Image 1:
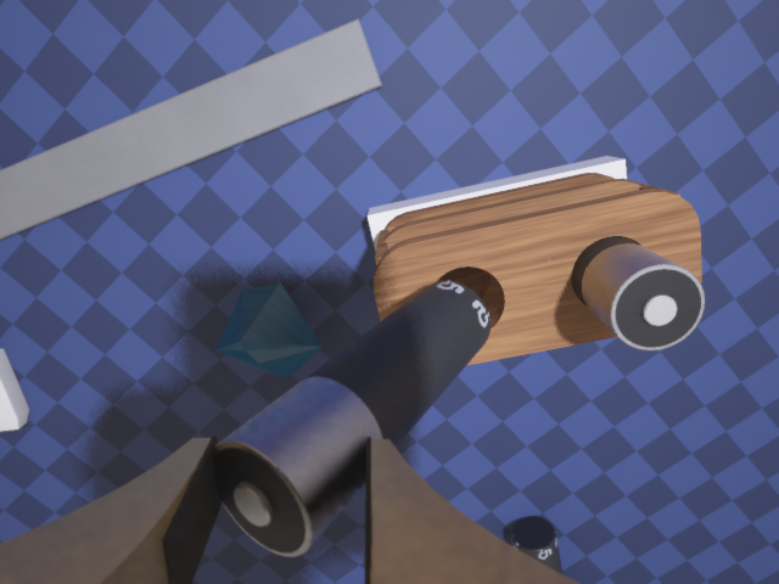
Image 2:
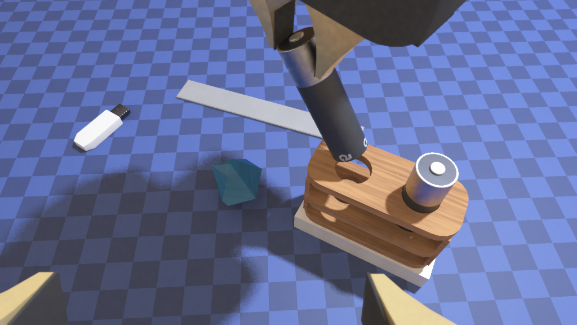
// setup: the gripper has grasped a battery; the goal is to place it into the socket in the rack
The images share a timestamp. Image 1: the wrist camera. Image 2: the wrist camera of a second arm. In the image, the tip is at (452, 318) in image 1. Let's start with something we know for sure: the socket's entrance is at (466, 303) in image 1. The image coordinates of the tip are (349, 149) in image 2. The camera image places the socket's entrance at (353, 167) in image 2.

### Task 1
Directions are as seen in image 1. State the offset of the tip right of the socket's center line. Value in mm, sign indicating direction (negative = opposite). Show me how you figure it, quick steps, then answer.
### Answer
Tip at (452, 318), socket at (466, 303)
Gap along the axis ≈ 12.8 mm
Pushed straight in, it lands at (448, 301)
Its miss has a component of 16.7 px left
Scale that way ≈ 3.56 px/mm
Offset = 16.7 / 3.56 = 4.7 mm
Answer: -4.7
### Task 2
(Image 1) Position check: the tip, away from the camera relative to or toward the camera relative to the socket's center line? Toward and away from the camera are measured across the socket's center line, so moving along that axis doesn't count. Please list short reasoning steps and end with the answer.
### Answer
Image 1: tip at (452, 318), socket at (466, 303)
Image 2: tip at (349, 149), socket at (353, 167)
Let g be the gap along the axis, d the offset away from image 1's camera, and s the offset to the right in image 1
s ≈ -4.7 mm
In image 1 it looks 2.4 mm out along the axis: 0.37 g + 0.93 d + 0.04 s = 2.4
In image 2 it looks 9.5 mm out along the axis: 0.58 g - 0.81 d - 0.05 s = 9.5
Solving: g = 12.8 mm, d = -2.3 mm
Answer: toward
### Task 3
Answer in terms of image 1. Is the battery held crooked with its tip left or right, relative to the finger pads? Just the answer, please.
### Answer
right
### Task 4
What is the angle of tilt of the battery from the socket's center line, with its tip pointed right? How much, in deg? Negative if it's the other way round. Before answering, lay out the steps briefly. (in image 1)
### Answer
Tip at (452, 318)
50 mm back along its center line: (336, 426)
If it were straight, that would be at (483, 431)
The difference has a component of 144.1 px left
At about 5.68 px/mm, that's 144.1 / 5.68 = 25.4 mm
Its back end leans asin(25.4 / 50) = 31° that way, so its tip points right
Answer: 31
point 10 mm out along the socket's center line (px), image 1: (471, 316)
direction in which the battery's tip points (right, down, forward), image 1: [0.52, -0.36, 0.77]
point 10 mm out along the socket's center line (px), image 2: (356, 158)
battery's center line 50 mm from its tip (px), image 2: (314, 74)
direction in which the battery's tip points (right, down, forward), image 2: [0.44, 0.71, 0.56]
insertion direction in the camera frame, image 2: [-0.01, 0.57, 0.82]
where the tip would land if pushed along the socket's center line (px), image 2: (346, 162)
